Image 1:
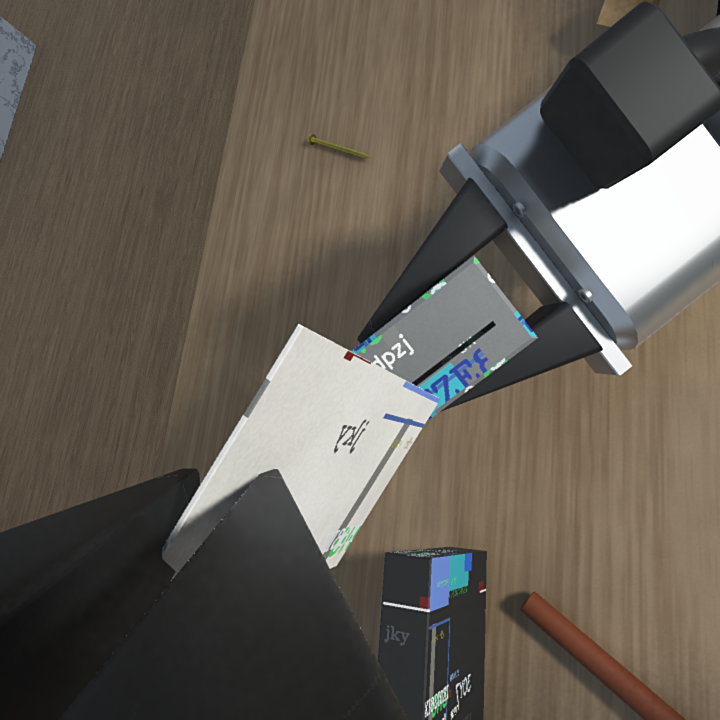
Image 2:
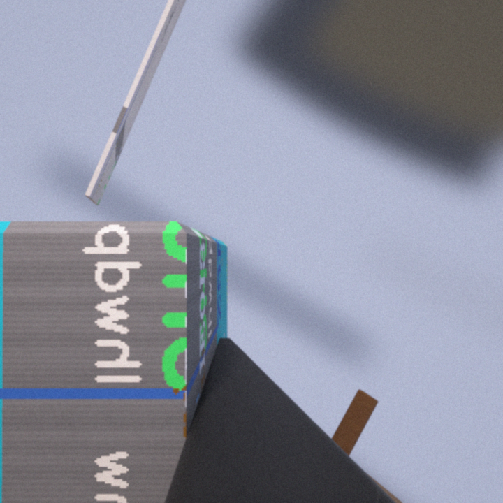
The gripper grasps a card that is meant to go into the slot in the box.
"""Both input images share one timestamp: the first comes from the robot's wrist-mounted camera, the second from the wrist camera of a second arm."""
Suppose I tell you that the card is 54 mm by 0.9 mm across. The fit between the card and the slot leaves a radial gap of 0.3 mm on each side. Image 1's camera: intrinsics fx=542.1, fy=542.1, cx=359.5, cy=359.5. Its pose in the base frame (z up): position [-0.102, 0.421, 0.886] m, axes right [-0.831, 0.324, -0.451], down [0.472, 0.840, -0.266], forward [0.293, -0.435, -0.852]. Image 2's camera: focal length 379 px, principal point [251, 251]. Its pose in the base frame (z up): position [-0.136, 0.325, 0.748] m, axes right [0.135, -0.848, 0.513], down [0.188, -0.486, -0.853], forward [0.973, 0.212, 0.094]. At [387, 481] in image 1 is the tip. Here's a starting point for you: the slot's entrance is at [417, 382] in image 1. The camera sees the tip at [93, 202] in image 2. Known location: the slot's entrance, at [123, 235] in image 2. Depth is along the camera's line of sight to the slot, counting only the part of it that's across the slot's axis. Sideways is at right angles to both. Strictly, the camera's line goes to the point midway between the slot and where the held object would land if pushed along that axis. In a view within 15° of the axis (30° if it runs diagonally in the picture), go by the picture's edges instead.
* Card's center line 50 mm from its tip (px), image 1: [309, 491]
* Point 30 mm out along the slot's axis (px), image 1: [420, 399]
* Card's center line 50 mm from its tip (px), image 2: [167, 29]
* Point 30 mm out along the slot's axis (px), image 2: [123, 85]
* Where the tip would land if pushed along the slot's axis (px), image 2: [93, 239]
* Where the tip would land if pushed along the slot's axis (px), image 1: [388, 471]
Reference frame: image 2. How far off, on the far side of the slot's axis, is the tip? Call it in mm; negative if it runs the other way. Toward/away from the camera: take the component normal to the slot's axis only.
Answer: 26.8
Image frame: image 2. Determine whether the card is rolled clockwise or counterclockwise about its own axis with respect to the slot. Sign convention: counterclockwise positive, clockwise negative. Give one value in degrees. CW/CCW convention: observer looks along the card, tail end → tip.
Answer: 21
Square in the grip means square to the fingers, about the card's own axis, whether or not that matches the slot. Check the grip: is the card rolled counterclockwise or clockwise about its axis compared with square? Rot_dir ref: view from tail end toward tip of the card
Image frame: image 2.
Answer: Clockwise
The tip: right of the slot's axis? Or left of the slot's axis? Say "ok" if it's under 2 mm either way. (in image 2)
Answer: Left
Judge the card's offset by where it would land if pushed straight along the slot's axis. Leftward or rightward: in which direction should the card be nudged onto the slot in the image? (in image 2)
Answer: Rightward
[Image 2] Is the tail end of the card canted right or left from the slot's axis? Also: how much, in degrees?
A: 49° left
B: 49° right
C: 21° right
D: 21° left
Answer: C
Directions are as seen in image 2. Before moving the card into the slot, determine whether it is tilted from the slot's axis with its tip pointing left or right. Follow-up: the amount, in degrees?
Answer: Left, 21°
